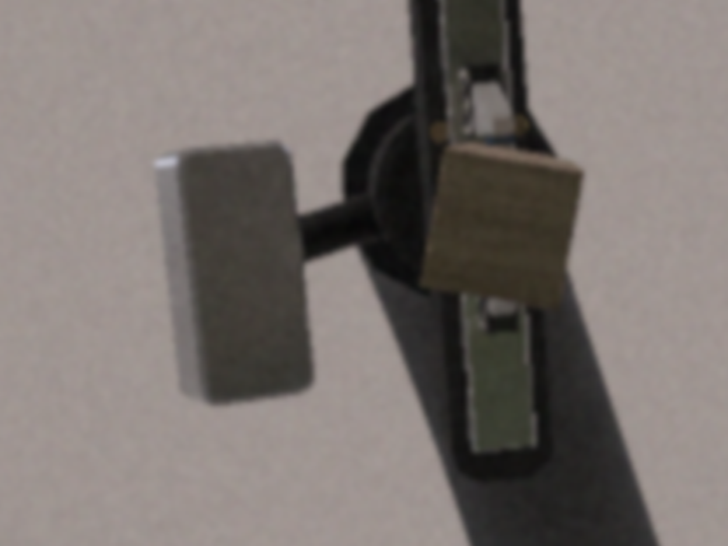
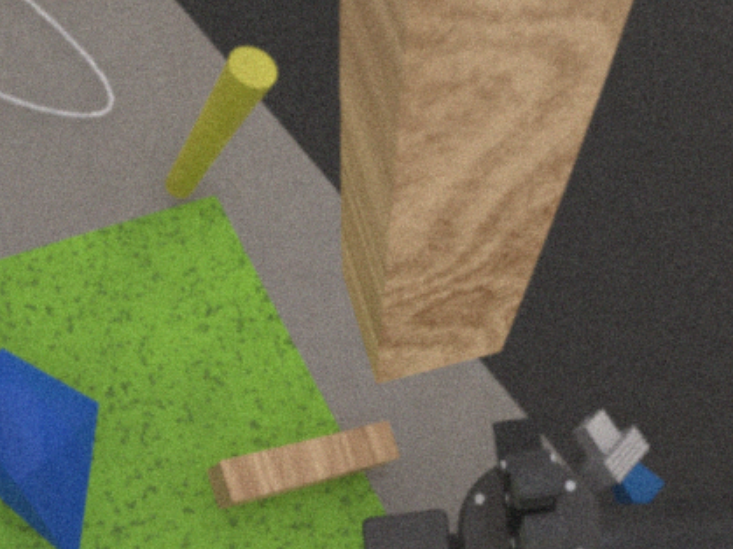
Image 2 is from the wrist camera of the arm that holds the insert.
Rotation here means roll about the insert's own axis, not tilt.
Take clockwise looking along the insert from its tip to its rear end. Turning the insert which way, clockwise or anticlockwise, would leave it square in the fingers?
Anticlockwise
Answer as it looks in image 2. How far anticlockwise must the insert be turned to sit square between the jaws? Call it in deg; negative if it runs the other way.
-14
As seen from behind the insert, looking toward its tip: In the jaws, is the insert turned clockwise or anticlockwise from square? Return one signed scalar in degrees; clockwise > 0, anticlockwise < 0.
-14
